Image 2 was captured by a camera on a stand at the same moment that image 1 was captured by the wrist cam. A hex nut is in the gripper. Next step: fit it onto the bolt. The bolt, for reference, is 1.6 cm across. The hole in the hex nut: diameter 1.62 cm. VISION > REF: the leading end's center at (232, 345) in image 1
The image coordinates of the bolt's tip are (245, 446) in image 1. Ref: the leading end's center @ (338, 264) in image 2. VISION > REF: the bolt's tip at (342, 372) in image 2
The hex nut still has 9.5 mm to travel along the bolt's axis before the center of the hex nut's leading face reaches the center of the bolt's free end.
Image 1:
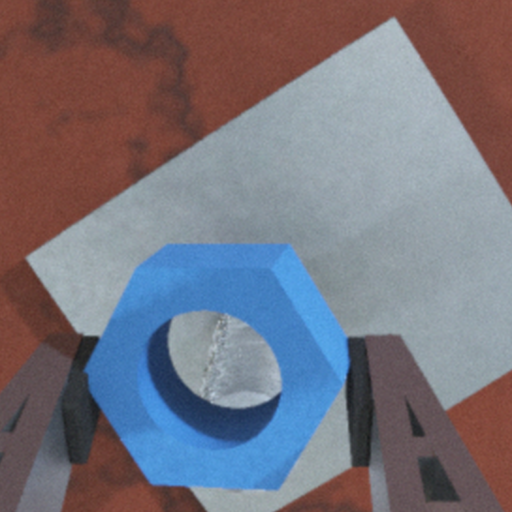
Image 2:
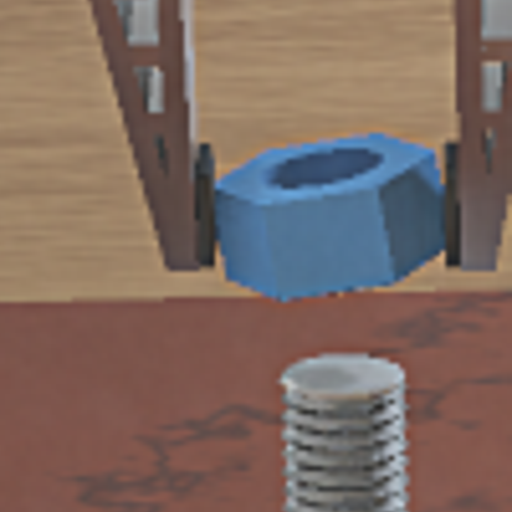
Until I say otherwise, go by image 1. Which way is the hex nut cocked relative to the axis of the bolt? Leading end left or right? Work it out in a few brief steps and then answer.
Leading end at (232, 345)
10 mm back along its center line: (215, 371)
If it were straight, that would be at (228, 371)
The difference has a component of 12.6 px left
At about 8.89 px/mm, that's 12.6 / 8.89 = 1.4 mm
Its rear end leans asin(1.4 / 10) = 8° that way, so its leading end points right
Answer: right
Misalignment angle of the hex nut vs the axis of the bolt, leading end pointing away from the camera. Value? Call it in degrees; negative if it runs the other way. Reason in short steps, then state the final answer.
Leading end at (232, 345)
10 mm back along its center line: (215, 371)
If it were straight, that would be at (228, 371)
The difference has a component of 2.2 px away from the camera
At about 8.37 px/mm, that's 2.2 / 8.37 = 0.3 mm
Its rear end leans asin(0.3 / 10) = 2° that way, so its leading end points toward the camera
Answer: -2
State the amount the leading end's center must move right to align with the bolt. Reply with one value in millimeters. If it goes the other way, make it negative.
+3.4
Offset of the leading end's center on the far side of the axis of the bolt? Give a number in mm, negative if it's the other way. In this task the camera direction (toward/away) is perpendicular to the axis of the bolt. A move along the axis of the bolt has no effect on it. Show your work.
Image 1: leading end at (232, 345), bolt at (245, 446)
Image 2: leading end at (338, 264), bolt at (342, 372)
Let g be the gap along the axis, d the offset away from image 1's camera, and s the offset to the right in image 1
s ≈ -3.4 mm
In image 1 it looks -12.0 mm out along the axis: 0.38 g + 0.92 d + 0.03 s = -12.0
In image 2 it looks 14.5 mm out along the axis: 0.95 g - 0.31 d - 0.06 s = 14.5
Solving: g = 9.5 mm, d = -16.9 mm
Answer: -16.9
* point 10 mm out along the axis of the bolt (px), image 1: (242, 476)
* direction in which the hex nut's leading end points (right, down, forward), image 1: [0.15, -0.18, 0.97]
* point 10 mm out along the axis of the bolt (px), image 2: (340, 300)
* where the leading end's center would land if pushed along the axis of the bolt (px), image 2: (340, 331)
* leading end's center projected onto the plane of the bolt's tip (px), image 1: (236, 324)
